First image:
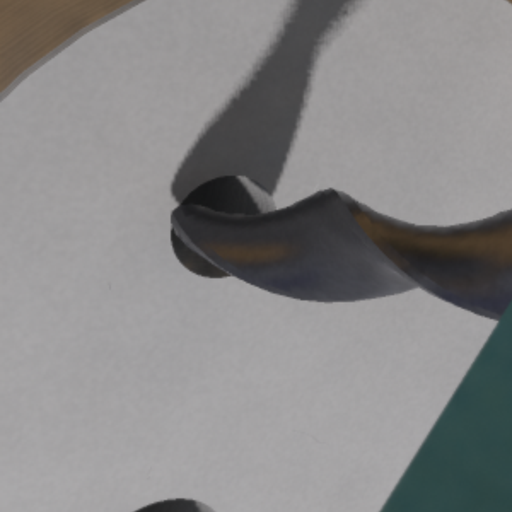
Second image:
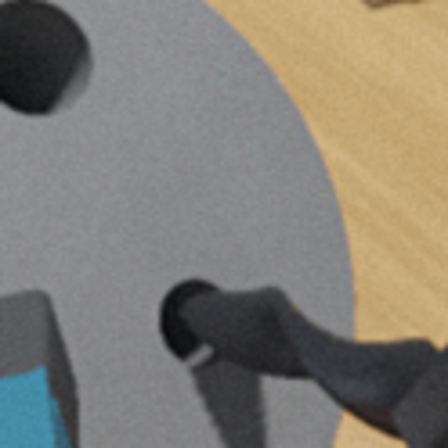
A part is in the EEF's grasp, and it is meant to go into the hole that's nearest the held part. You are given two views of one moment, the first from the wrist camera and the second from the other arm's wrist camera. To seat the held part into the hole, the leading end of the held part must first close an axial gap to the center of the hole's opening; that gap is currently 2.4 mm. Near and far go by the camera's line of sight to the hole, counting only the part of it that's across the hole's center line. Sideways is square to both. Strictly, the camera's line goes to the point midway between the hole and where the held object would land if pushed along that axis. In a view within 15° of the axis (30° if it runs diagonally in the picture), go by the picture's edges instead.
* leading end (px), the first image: (214, 236)
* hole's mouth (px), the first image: (226, 227)
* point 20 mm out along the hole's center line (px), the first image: (308, 285)
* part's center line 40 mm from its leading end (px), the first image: (467, 255)
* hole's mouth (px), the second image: (198, 322)
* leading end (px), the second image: (217, 309)
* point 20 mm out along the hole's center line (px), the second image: (273, 307)
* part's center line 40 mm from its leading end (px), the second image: (394, 381)
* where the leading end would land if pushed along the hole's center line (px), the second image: (208, 311)
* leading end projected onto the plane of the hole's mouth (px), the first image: (205, 230)
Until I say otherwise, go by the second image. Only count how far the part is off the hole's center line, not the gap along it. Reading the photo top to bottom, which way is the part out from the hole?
Toward the top
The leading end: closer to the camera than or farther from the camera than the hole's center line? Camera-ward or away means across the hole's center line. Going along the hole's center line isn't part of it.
farther
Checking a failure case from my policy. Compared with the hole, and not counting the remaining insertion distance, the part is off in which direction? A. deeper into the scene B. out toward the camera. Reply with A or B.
A
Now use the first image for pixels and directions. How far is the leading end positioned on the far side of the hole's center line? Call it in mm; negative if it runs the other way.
-1.9
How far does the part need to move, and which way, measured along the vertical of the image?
1.6 mm toward the top
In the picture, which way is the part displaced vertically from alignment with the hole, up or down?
Down
